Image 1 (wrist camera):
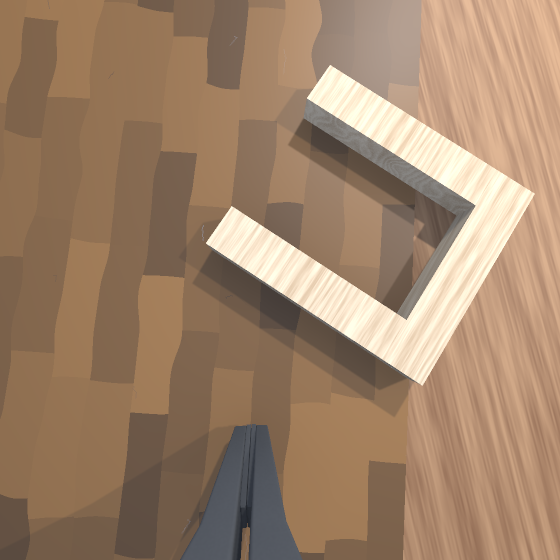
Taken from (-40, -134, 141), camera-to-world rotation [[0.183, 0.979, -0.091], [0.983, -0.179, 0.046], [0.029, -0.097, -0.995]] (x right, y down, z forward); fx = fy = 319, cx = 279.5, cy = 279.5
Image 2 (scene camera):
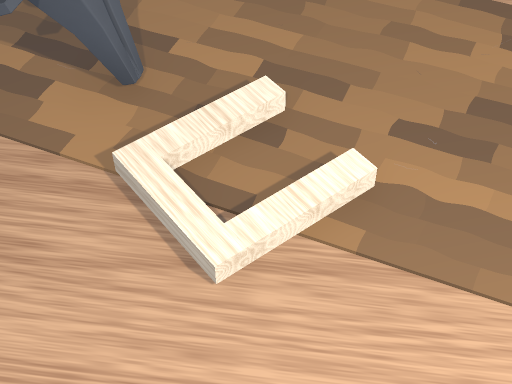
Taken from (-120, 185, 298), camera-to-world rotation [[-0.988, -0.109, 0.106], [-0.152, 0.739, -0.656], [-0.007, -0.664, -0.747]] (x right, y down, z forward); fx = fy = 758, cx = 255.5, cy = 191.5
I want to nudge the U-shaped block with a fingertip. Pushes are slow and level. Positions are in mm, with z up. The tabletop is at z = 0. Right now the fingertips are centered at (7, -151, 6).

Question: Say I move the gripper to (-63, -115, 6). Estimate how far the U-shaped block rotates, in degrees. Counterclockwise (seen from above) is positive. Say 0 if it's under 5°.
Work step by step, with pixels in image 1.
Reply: The push goes from (251, 433) to (305, 248).
In image 1, it goes mostly up.
The center of mass is at (386, 234).
The push's line passes left of the center of mass.
Pushing up, left of the center of mass, turns it clockwise.
Answer: -16
